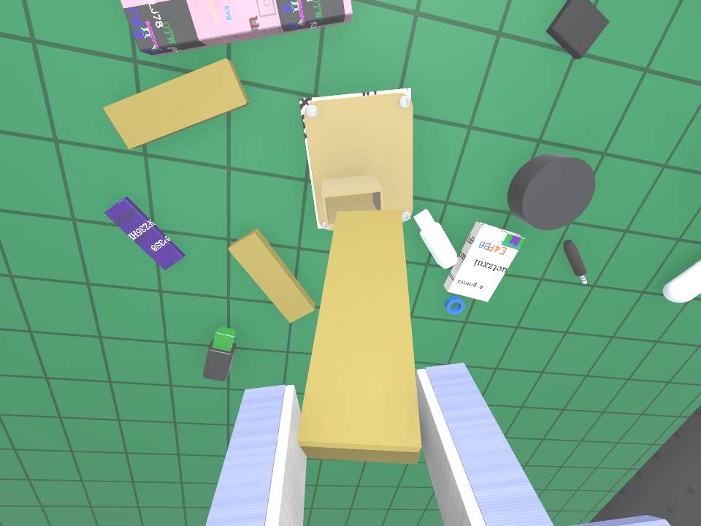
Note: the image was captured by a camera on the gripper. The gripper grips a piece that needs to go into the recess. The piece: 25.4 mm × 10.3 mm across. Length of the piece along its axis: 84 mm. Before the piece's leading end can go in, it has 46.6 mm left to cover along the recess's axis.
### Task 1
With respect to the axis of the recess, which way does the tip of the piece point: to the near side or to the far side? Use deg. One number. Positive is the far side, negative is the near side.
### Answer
-14
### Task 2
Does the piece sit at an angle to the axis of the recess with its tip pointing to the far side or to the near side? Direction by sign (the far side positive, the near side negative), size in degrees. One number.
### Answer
-14
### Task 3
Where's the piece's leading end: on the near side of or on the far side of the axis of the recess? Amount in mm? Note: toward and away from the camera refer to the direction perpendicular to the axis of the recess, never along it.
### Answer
Near side, 7 mm
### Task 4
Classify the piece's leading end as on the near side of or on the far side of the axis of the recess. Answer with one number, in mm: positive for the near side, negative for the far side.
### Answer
+7
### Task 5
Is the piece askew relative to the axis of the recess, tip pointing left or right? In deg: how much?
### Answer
Right, 13°
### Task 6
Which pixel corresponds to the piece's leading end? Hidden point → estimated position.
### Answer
x=369, y=220
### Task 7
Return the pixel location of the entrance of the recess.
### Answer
x=353, y=208
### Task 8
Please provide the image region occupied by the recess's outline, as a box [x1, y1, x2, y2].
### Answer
[324, 191, 381, 224]
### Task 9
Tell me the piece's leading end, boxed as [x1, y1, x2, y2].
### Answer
[339, 210, 399, 229]
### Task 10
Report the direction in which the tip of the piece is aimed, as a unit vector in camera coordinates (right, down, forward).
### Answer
[0.07, -0.69, 0.72]
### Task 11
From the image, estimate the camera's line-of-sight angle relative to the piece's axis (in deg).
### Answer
36°
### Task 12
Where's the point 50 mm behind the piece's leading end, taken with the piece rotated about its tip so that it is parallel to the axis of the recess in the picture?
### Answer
x=393, y=280
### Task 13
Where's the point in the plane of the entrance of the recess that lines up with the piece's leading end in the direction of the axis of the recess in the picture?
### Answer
x=358, y=193
